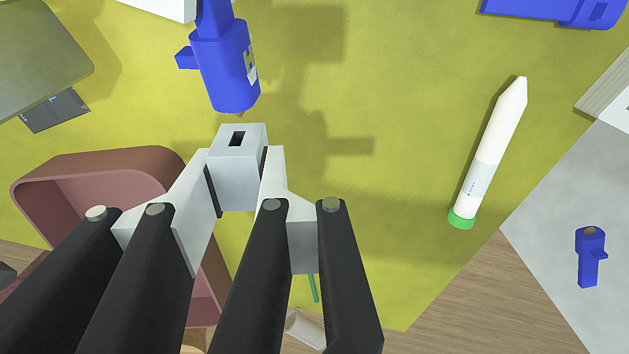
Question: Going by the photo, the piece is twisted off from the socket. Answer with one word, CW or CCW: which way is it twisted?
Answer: CW

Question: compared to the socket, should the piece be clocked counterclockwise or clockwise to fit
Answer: counterclockwise

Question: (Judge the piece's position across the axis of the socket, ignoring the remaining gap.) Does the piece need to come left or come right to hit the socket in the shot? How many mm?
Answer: Left, 3.1 mm

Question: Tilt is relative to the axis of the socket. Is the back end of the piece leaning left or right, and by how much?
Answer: Left, 4°

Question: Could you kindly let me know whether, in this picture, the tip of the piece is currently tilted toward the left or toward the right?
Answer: The tip is tilted toward the right.

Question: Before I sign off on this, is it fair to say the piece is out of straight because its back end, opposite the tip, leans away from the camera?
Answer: No

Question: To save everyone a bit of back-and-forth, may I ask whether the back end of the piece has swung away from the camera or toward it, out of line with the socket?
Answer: Toward

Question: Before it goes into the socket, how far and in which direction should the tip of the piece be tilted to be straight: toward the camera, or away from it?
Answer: 6° toward the camera

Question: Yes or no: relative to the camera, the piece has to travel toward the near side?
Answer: Yes

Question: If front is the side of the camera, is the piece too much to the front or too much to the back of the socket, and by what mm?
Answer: Too much to the back, 4.3 mm.
